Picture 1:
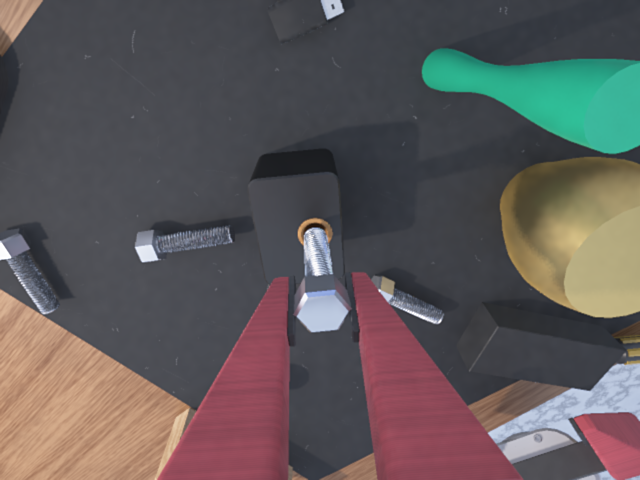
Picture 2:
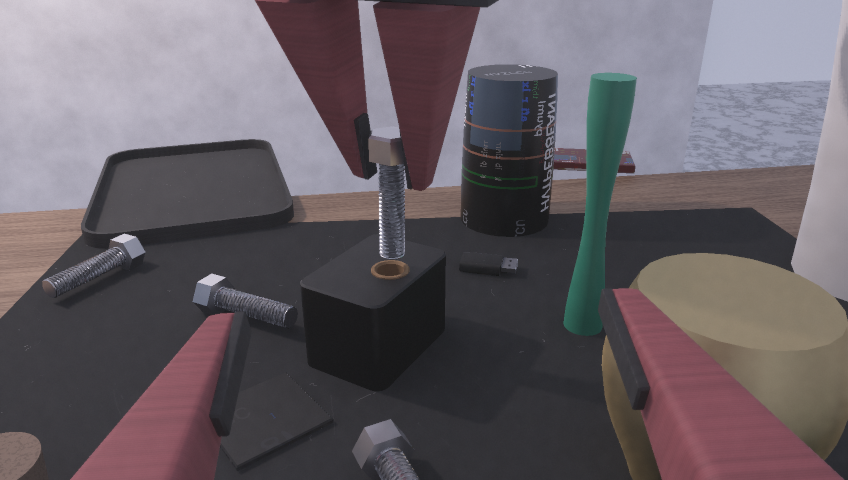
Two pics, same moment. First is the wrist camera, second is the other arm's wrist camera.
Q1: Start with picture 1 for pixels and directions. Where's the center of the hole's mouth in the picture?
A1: x=315, y=234
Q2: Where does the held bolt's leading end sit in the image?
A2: x=315, y=237
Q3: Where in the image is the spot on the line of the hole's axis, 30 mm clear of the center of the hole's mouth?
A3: x=316, y=265
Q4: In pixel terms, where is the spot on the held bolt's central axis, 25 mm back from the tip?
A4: x=318, y=264
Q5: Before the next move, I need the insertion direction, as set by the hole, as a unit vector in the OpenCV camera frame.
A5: [-0.04, -0.48, 0.87]
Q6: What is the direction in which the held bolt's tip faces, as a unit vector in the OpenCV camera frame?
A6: [-0.06, -0.48, 0.87]
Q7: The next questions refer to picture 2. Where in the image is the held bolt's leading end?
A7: x=392, y=254
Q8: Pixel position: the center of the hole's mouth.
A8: x=390, y=268
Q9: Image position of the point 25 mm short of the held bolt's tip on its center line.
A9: x=391, y=204
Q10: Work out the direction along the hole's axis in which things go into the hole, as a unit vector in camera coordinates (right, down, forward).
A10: [0.00, 0.90, 0.43]
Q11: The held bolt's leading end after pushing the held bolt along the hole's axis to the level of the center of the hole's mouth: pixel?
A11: x=392, y=266
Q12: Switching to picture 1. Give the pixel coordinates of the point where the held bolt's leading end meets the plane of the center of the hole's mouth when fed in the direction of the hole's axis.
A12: x=315, y=231
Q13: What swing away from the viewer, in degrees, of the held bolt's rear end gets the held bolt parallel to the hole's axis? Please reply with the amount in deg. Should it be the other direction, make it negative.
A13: 0
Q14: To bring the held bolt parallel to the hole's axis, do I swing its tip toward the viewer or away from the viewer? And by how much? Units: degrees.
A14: 0°
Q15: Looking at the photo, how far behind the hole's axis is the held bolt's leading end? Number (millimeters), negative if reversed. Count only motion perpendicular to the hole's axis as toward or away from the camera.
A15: -1.8
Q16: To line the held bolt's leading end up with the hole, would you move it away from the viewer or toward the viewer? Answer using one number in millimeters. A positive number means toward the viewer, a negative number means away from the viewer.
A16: -1.8
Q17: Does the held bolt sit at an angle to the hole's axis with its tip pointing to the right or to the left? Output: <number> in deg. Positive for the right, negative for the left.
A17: -1
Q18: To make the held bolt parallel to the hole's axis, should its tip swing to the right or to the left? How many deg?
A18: 1° right
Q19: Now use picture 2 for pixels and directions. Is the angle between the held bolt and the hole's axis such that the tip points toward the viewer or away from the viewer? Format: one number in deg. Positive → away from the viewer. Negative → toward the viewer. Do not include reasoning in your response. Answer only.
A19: 1
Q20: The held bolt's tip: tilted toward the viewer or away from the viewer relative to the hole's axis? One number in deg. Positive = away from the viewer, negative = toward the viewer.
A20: 1
